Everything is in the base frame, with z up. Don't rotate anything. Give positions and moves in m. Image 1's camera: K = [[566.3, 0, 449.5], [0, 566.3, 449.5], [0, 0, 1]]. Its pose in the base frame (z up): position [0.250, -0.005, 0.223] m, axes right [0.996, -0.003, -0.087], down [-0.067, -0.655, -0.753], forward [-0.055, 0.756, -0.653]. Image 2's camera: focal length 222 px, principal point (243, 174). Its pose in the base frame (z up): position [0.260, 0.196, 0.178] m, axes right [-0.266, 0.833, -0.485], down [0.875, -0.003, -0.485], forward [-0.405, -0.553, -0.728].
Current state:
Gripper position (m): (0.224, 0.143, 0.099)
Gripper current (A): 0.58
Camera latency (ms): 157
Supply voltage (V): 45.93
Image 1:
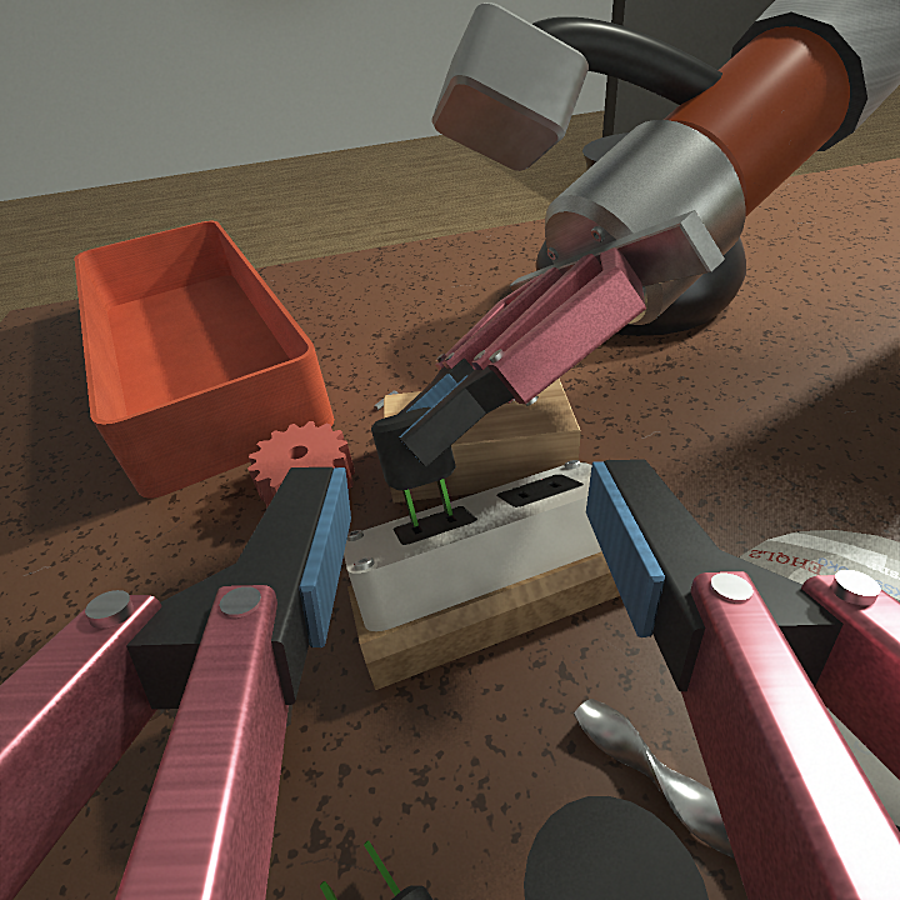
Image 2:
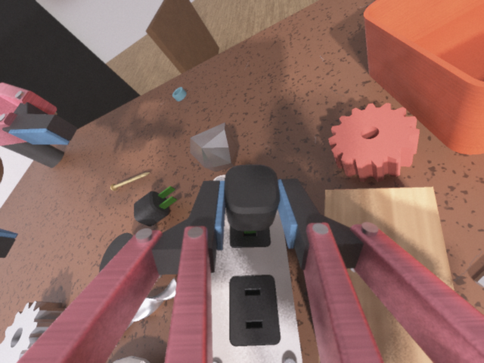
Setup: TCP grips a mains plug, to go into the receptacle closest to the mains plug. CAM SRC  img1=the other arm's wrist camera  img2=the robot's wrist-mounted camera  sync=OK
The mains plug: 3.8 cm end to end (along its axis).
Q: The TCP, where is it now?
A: (0.224, 0.143, 0.099)

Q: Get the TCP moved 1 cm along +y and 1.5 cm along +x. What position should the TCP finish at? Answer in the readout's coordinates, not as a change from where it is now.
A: (0.239, 0.153, 0.099)

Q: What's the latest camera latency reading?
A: 157 ms
